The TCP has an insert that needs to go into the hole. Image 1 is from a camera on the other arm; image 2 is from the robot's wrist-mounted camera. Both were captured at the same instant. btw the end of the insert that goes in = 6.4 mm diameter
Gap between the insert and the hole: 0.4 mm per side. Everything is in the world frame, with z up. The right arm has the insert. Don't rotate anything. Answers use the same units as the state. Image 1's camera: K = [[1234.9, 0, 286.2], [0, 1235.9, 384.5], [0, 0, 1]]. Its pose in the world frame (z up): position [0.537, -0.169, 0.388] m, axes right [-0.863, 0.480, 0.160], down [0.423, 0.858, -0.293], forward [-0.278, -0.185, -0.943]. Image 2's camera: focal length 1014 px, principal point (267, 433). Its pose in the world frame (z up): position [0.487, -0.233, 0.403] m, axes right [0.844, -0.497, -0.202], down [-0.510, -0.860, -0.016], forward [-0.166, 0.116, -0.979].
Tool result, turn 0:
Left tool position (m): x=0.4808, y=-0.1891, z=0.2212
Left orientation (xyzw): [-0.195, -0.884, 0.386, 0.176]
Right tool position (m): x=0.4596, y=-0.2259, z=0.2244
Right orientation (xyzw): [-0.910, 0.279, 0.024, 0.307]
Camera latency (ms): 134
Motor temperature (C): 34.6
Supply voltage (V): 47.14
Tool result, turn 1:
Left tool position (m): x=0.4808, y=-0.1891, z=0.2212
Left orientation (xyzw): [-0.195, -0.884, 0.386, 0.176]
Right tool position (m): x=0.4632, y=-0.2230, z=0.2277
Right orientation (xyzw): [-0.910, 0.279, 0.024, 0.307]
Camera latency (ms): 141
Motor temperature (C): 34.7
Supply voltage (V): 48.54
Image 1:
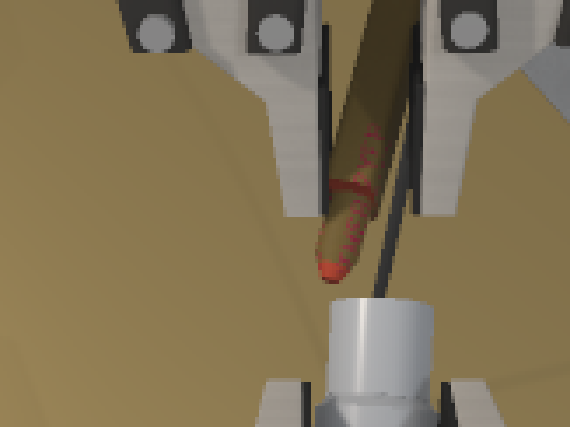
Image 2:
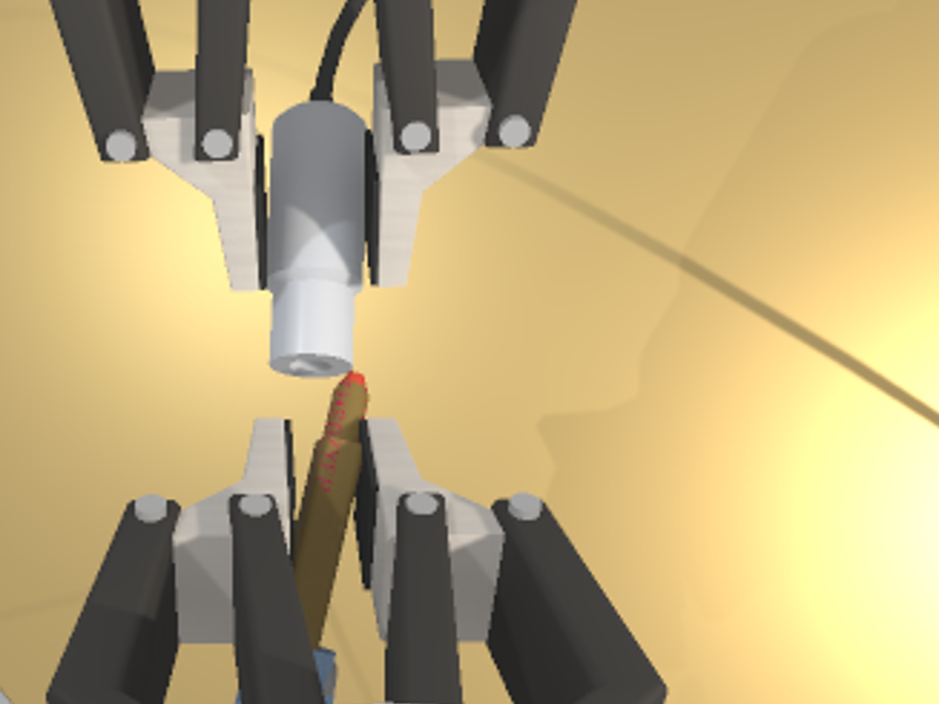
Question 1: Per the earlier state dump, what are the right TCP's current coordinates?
x=0.4632, y=-0.2230, z=0.2277
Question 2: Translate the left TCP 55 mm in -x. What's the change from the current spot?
x=-0.0550, y=0.0000, z=0.0000
